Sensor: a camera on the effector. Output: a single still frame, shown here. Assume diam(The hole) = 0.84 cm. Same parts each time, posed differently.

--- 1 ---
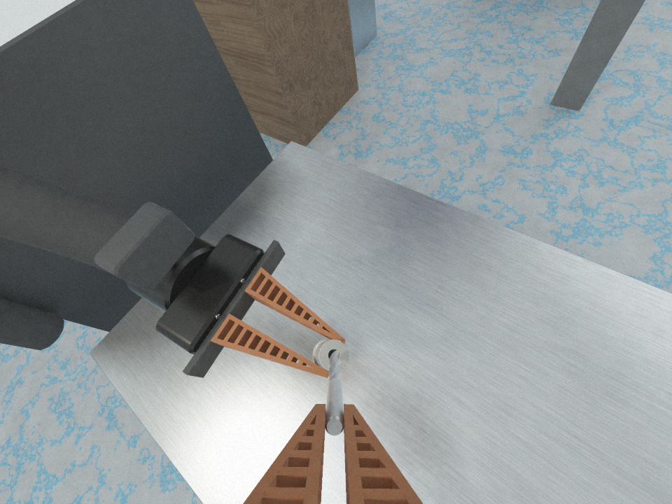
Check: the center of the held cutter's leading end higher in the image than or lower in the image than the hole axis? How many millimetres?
0 mm
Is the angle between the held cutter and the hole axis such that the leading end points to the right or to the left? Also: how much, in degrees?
10 degrees right
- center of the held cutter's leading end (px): [335, 355]

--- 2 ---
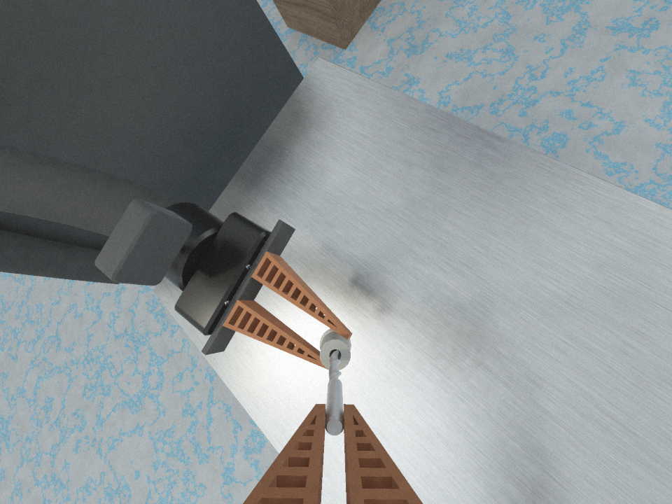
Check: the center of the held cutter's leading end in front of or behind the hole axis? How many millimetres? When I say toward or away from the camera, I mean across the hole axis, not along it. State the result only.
0 mm
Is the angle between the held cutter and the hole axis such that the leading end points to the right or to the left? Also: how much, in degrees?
0 degrees
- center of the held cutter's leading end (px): [335, 355]
